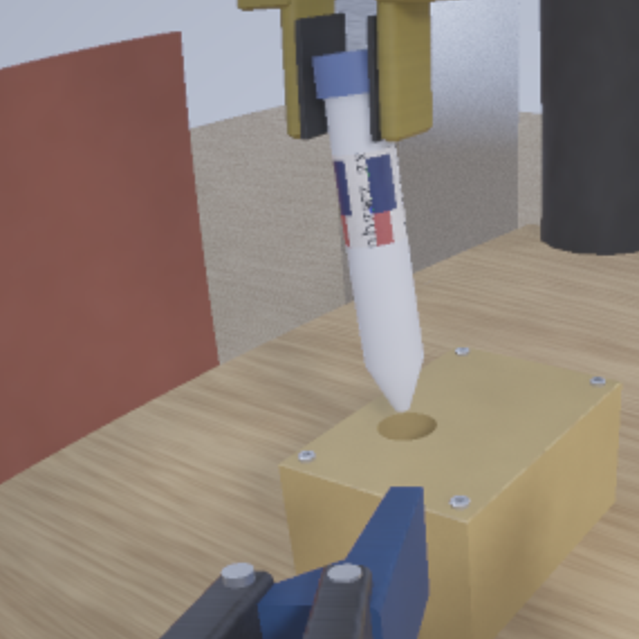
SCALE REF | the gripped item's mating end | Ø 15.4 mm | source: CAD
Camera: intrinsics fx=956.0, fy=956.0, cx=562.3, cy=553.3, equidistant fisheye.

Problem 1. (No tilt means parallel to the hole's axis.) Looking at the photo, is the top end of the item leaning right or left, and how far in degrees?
Left, 5°

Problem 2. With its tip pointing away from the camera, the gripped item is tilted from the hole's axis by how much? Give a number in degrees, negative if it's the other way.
-3

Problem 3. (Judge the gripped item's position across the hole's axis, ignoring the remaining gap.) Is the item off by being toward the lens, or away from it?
Toward the lens, 6 mm.

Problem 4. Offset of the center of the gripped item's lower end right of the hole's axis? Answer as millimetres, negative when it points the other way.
-1
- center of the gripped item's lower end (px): (402, 408)
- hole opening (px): (406, 426)
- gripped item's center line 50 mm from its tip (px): (374, 226)
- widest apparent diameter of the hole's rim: 60 px
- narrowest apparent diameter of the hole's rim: 28 px
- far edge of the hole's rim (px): (405, 412)
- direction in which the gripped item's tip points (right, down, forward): [0.07, 0.84, 0.54]
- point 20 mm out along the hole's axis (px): (402, 359)
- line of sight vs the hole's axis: 63°
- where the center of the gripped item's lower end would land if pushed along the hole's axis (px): (404, 436)
